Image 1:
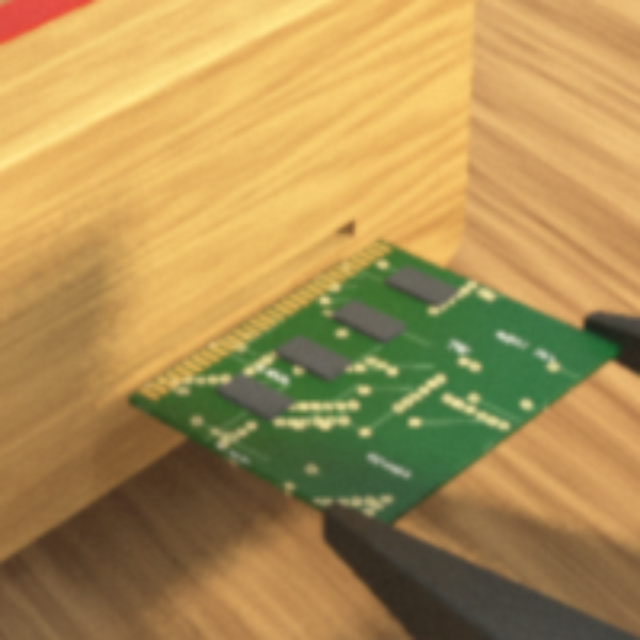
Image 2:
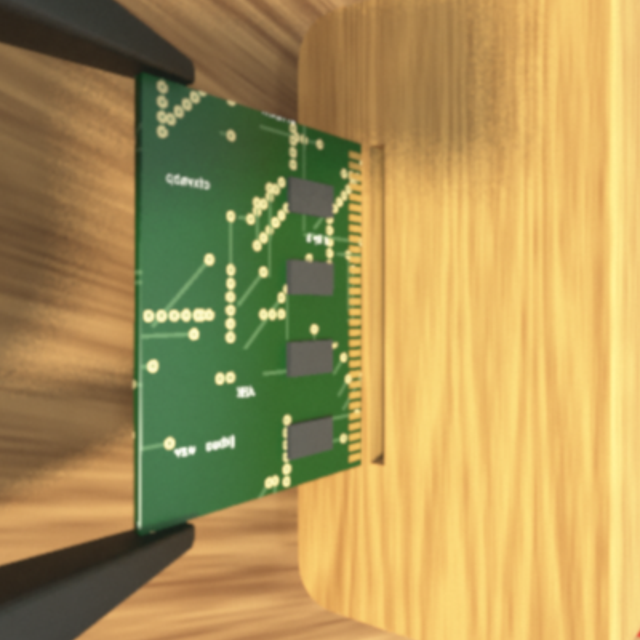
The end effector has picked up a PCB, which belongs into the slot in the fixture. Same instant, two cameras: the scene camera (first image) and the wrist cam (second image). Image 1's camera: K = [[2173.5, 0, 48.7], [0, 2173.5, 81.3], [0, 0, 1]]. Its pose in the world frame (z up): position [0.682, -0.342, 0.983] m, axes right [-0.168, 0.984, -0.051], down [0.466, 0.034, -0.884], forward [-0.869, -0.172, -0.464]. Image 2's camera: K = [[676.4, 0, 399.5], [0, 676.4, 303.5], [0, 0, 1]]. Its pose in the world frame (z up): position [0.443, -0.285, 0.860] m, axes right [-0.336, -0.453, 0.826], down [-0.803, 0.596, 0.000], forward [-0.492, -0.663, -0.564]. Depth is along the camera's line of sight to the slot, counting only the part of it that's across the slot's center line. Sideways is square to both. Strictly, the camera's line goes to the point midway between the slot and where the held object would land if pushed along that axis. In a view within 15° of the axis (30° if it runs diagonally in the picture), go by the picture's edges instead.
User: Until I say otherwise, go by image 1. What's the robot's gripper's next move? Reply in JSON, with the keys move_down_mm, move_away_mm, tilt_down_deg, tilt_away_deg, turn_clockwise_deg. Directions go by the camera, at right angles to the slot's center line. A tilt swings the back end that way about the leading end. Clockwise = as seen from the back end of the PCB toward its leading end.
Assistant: {"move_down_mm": 0.1, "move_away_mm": 0.0, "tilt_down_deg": 0, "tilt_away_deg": 0, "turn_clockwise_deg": 0}
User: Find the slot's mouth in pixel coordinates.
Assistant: (232, 303)
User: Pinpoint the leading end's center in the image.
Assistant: (259, 316)
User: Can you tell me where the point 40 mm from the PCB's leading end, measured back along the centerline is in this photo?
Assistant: (454, 414)
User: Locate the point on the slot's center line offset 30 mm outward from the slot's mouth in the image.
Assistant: (372, 373)
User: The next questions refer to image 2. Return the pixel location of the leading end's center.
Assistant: (358, 304)
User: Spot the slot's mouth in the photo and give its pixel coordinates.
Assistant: (377, 304)
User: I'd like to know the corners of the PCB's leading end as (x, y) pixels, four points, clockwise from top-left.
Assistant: (356, 150), (362, 149), (361, 459), (355, 458)
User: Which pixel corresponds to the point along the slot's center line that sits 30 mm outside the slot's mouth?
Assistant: (271, 304)
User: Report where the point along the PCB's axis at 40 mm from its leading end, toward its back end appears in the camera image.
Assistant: (192, 304)
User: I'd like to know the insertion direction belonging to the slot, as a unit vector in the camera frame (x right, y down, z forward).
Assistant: [0.56, 0.00, 0.83]
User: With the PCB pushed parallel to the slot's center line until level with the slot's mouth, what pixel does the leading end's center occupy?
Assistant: (377, 304)
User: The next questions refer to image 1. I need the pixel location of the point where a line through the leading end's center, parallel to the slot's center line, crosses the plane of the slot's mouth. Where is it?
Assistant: (232, 303)
